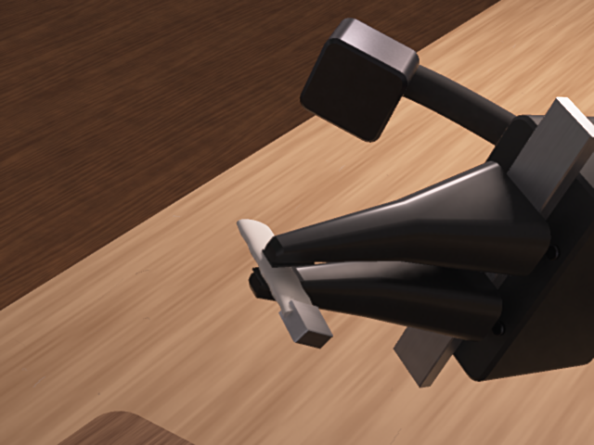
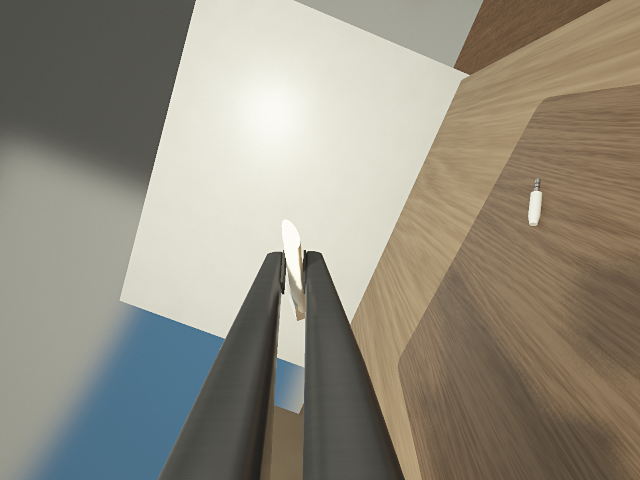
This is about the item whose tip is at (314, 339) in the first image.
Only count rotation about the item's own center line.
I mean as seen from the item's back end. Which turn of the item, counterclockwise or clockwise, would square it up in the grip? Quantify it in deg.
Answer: 19° clockwise
